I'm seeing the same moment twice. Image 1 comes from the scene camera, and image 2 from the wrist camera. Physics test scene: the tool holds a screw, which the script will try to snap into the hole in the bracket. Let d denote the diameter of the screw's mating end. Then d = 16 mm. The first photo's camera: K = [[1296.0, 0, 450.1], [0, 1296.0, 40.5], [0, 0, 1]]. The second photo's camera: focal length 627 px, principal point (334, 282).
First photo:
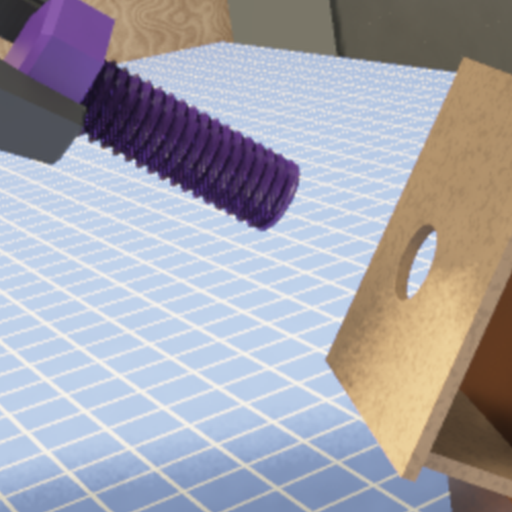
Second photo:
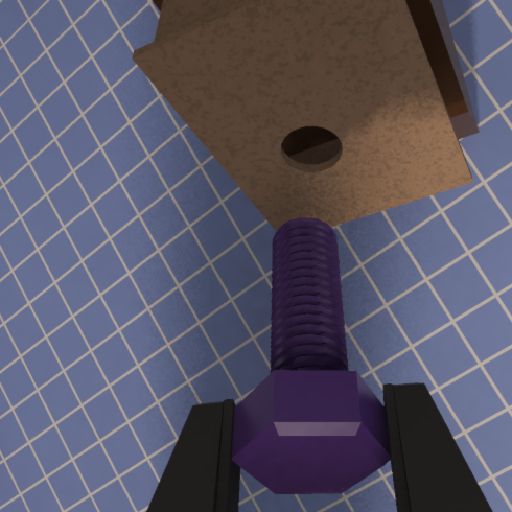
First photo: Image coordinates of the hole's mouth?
(415, 261)

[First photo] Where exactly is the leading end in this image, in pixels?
(279, 198)

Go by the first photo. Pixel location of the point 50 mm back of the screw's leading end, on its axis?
(56, 76)

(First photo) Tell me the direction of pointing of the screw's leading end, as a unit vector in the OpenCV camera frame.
[0.77, 0.50, 0.40]

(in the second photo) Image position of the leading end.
(304, 240)

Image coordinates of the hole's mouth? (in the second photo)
(311, 150)

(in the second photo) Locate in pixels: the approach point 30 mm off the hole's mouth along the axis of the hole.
(313, 236)

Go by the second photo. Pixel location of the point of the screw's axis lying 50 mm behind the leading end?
(311, 425)

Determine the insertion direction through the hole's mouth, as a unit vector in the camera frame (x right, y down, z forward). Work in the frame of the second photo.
[-0.03, -0.82, 0.57]

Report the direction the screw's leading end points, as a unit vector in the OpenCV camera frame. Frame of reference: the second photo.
[-0.06, -0.73, 0.68]

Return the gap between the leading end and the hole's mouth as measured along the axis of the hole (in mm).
31.8 mm

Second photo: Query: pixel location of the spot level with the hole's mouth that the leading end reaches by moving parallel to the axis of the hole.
(304, 148)

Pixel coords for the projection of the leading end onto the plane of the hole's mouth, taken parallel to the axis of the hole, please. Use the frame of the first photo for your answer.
(416, 253)

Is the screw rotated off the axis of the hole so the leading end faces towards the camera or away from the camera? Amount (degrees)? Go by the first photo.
Away, 5 deg

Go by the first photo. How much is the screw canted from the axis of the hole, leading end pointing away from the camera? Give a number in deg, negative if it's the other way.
5

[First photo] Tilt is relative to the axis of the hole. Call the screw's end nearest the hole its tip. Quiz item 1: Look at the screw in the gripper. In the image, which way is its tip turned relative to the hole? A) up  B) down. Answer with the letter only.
B

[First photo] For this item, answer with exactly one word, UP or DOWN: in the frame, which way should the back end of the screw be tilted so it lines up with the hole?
DOWN

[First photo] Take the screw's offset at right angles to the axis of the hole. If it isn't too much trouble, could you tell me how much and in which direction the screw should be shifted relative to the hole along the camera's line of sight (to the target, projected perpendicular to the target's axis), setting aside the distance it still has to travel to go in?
1.3 mm toward the camera
